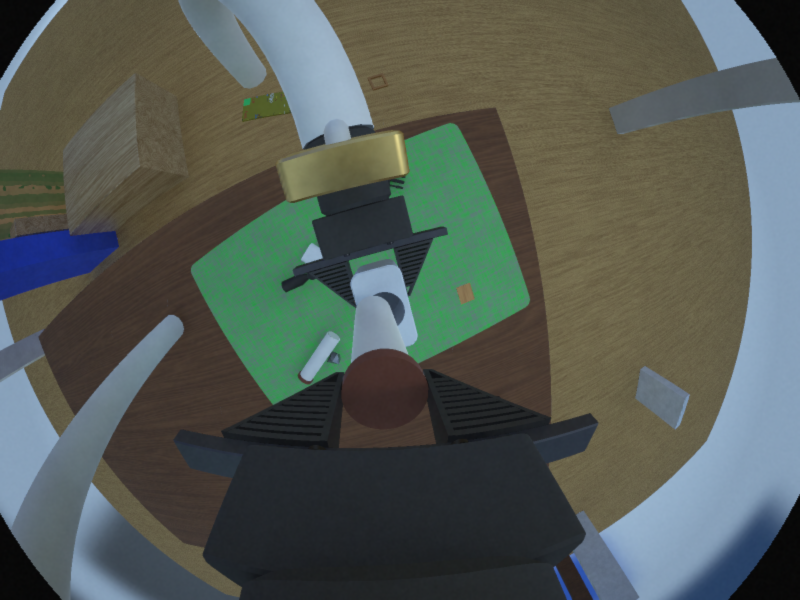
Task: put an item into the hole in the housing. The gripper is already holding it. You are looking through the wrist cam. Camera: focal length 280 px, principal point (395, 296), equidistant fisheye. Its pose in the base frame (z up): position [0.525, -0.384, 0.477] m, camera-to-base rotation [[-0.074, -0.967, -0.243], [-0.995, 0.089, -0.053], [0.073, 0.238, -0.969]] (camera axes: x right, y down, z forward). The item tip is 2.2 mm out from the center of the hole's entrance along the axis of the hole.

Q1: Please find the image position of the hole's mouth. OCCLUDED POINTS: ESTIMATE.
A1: (384, 311)
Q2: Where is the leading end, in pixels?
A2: (373, 312)
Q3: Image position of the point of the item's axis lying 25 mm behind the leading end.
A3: (374, 323)
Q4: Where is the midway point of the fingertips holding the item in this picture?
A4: (383, 376)
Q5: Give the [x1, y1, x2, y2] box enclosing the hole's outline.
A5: [364, 292, 404, 330]
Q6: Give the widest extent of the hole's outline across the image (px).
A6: 40
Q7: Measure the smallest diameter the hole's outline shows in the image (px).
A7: 39
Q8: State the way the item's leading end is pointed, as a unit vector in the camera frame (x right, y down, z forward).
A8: [-0.11, -0.21, 0.97]
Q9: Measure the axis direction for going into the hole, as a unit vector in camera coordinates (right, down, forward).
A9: [-0.06, -0.21, 0.98]
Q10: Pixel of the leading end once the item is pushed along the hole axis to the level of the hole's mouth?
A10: (373, 312)
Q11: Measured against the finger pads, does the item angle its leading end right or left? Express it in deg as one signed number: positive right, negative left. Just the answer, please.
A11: -3
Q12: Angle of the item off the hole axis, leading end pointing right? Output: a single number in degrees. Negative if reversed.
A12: -3
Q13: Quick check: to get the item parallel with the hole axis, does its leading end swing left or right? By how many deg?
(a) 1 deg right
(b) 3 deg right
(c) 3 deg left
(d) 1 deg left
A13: b
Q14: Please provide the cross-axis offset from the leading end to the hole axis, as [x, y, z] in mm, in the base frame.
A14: [-0.6, -8.3, 0.1]
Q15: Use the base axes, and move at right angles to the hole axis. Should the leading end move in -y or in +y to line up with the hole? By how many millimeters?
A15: 8.3 mm -y
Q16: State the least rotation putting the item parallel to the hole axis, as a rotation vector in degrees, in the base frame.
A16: [-3, 0, 0]
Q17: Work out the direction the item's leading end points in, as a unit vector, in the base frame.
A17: [-0.03, 0.04, -1.00]
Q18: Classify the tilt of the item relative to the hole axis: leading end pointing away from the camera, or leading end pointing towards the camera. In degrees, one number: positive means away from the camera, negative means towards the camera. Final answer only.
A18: 0
